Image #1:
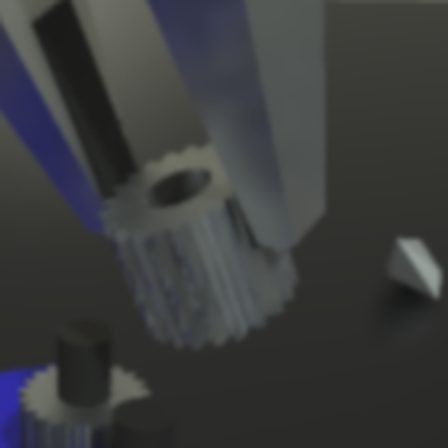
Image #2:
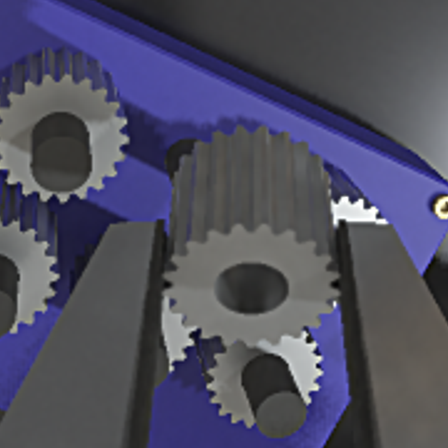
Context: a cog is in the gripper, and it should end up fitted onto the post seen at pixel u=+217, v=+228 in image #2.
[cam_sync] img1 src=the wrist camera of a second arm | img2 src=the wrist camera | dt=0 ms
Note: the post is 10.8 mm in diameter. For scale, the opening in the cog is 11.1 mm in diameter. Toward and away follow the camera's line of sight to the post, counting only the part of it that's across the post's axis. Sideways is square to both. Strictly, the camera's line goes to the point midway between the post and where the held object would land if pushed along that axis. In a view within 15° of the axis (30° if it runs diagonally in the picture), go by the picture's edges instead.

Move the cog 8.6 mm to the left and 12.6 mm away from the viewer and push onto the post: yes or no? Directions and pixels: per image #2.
No. Tilt the cog's tail end 18° to the right and 13° toward the viewer, pivoting on its leading end. Then make that move, and push it straight on.
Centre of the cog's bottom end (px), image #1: [219, 300]
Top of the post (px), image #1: [143, 413]
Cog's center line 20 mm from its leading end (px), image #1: [182, 200]
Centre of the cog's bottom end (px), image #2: [251, 186]
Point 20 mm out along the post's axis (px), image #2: [238, 278]
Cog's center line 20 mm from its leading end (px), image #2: [251, 277]
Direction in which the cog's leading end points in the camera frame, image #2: [0.00, -0.56, 0.83]
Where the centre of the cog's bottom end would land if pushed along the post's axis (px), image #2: [231, 151]
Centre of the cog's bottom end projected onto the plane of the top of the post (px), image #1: [212, 387]
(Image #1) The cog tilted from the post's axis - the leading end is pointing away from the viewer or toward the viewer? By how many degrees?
Away, 8°
